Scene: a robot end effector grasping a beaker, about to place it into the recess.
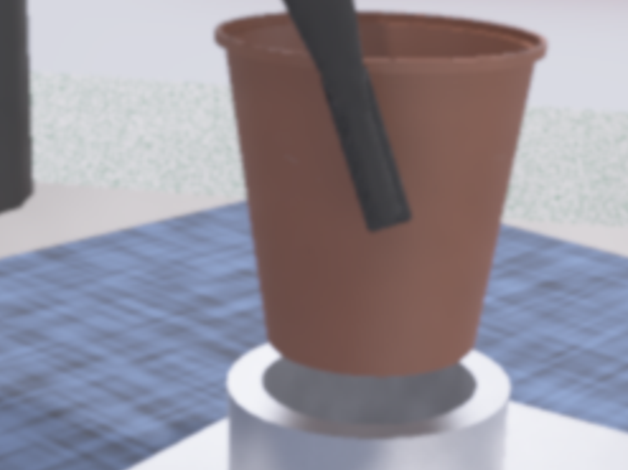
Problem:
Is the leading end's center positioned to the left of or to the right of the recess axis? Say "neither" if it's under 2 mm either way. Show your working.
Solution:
Leading end at (371, 337), recess at (369, 379)
Gap along the axis ≈ 8.5 mm
Pushed straight in, it lands at (370, 381)
Its miss has a component of 0.5 px to the right
Scale that way ≈ 5.53 px/mm
Offset = 0.5 / 5.53 = 0.1 mm
So: neither

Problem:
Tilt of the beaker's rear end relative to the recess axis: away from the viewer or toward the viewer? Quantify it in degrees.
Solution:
0°

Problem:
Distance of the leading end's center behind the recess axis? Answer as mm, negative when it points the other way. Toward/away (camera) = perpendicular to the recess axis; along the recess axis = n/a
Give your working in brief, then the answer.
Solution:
Leading end at (371, 337), recess at (369, 379)
Gap along the axis ≈ 8.5 mm
Pushed straight in, it lands at (370, 381)
Its miss has a component of 1.9 px toward the viewer
Scale that way ≈ 2.14 px/mm
Offset = 1.9 / 2.14 = 0.9 mm
So: -0.9

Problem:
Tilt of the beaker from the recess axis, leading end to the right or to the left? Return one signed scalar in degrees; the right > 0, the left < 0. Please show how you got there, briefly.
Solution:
Leading end at (371, 337)
50 mm back along its center line: (381, 61)
If it were straight, that would be at (381, 61)
The difference has a component of 0.1 px to the left
At about 5.88 px/mm, that's 0.1 / 5.88 = 0.0 mm
Its rear end leans asin(0.0 / 50) = 0° that way
So: 0
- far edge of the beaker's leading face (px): (372, 303)
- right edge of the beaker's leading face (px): (475, 340)
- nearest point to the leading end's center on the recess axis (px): (371, 335)
